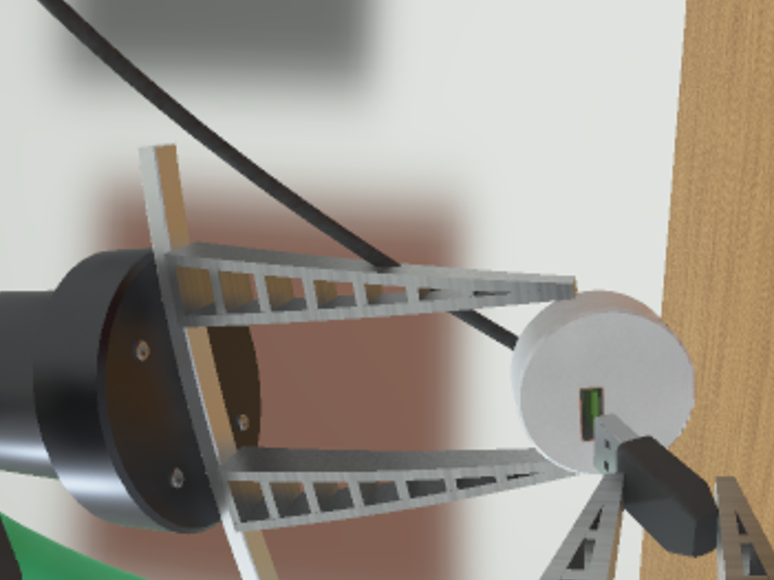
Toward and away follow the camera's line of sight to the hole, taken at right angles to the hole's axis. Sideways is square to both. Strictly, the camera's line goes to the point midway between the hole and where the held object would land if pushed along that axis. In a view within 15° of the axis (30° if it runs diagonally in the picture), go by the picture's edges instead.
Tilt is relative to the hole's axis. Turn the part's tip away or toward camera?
away
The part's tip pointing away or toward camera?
toward
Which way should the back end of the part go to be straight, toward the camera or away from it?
Toward the camera, by 12°.
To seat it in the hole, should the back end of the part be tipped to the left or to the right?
left
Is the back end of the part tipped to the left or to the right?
right
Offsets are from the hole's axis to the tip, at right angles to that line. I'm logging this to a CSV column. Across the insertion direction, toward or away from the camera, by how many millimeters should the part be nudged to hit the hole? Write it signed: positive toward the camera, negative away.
1.5
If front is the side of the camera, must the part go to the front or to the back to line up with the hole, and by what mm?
To the front, 1.5 mm.
